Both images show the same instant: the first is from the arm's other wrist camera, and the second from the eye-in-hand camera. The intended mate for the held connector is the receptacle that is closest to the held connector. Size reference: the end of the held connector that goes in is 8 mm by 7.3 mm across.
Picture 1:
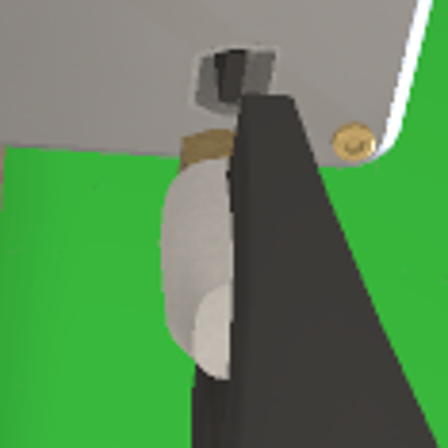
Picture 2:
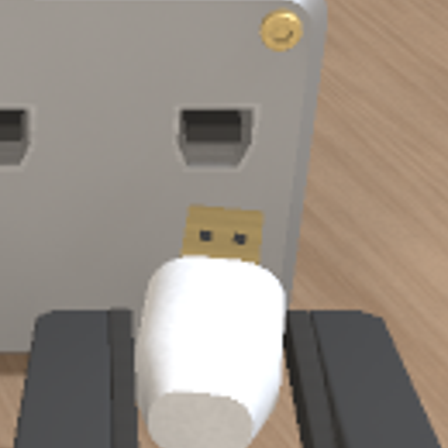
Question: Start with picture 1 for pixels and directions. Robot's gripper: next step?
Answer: Swing the held connector's back end 8.8° to the far side, pivoting on its tip. Move the held connector 2.9 mm right and 0.7 mm to the far side. Then push it straight in.
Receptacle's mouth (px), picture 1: [234, 83]
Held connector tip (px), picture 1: [215, 164]
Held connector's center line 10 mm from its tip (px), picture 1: [223, 212]
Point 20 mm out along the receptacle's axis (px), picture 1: [249, 194]
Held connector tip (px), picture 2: [224, 234]
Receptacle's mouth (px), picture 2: [214, 137]
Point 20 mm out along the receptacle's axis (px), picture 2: [229, 237]
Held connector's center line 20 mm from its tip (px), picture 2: [209, 352]
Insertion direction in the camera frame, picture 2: [0.01, -0.62, 0.78]
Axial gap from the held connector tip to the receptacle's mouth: 15.3 mm
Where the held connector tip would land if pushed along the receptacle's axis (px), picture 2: [212, 159]
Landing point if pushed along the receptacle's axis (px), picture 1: [206, 81]
